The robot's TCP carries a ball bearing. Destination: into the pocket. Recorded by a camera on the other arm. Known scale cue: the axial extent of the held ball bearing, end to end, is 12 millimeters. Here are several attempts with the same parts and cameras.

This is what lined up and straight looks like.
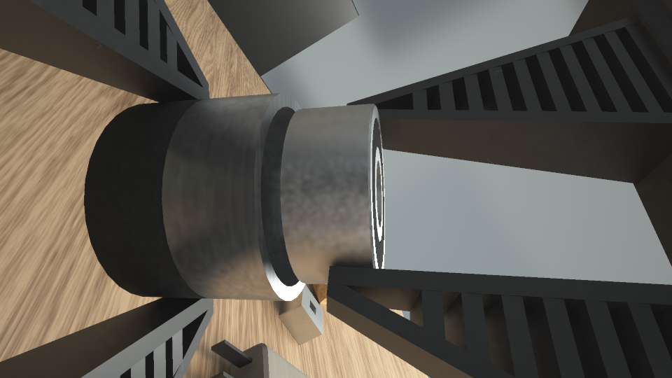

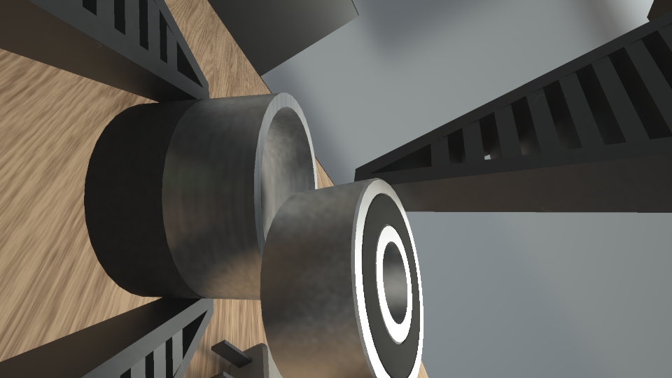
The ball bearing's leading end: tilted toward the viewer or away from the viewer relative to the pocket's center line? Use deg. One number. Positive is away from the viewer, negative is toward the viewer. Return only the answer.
14
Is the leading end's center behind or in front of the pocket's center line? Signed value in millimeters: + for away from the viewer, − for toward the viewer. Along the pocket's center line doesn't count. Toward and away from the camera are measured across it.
-5.1
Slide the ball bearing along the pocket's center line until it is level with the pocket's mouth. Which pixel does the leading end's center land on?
(282, 286)

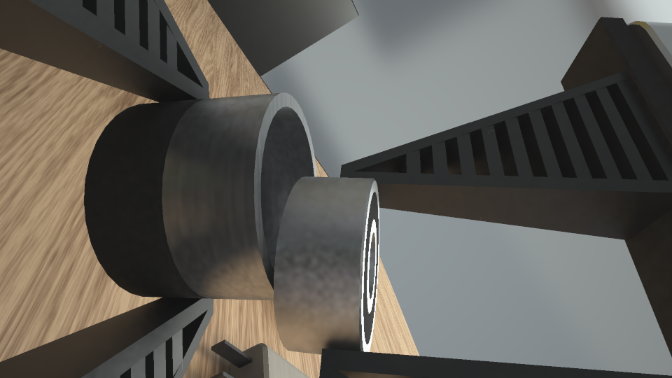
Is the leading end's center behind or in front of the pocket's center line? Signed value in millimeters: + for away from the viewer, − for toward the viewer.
1.9
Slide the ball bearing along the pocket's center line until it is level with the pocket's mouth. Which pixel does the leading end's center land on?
(297, 260)

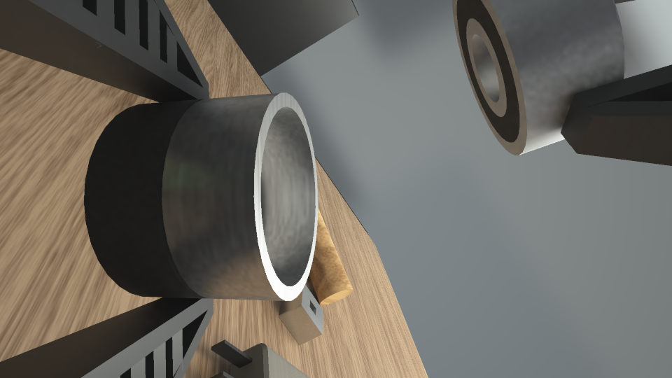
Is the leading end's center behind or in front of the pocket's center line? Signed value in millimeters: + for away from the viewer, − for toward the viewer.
3.4
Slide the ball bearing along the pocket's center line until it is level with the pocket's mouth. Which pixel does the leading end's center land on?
(292, 85)

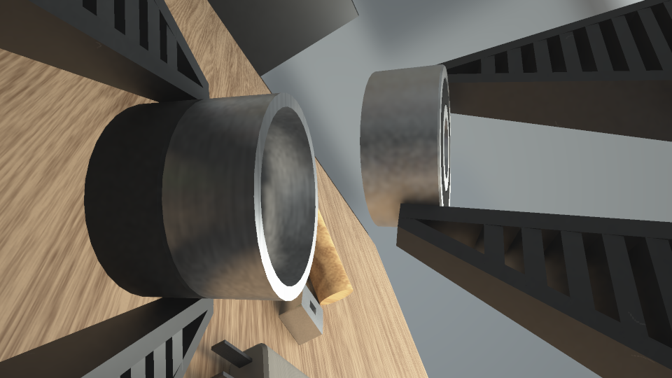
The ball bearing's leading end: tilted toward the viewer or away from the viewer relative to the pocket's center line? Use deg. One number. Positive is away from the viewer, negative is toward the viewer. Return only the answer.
9
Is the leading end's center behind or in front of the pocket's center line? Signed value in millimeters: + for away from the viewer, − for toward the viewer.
10.4
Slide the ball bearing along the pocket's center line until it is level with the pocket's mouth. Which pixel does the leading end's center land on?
(308, 153)

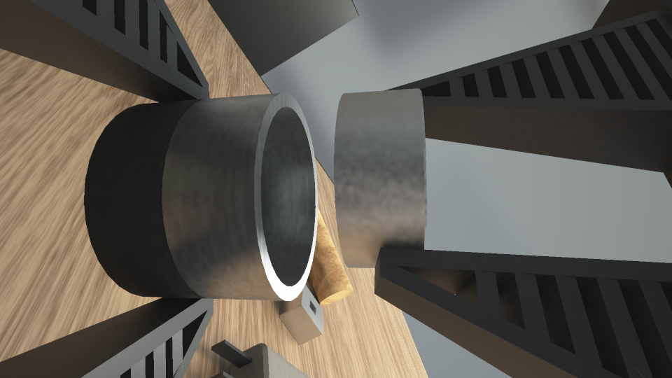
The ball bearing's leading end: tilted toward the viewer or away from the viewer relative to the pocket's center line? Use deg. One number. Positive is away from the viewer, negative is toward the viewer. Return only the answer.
-1
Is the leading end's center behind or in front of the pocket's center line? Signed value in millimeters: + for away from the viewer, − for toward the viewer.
1.4
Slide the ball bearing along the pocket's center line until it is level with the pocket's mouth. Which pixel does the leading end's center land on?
(296, 182)

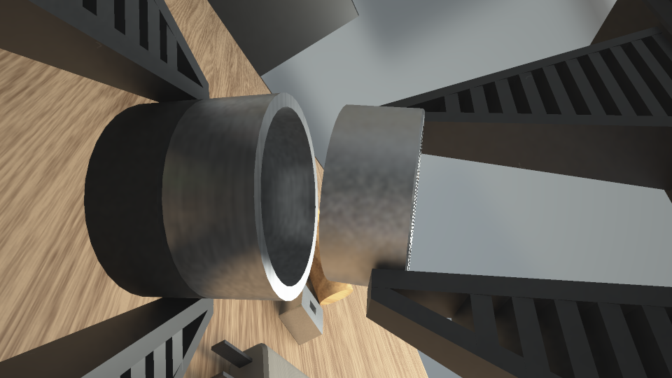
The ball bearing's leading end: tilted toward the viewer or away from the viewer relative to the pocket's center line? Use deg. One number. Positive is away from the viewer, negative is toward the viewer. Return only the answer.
2
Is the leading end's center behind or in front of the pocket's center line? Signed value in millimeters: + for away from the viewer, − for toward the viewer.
0.3
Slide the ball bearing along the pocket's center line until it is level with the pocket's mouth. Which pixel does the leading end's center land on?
(294, 194)

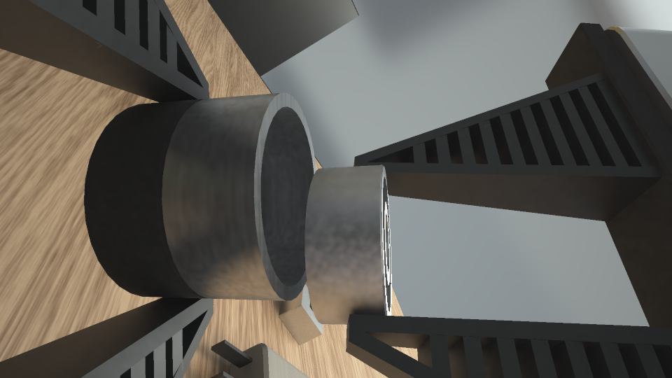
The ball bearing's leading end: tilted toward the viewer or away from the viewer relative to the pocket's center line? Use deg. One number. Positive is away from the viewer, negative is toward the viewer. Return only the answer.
0
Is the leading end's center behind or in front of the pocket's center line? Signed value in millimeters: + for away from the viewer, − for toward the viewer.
9.0
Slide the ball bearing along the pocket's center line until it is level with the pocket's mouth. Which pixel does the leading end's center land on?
(308, 243)
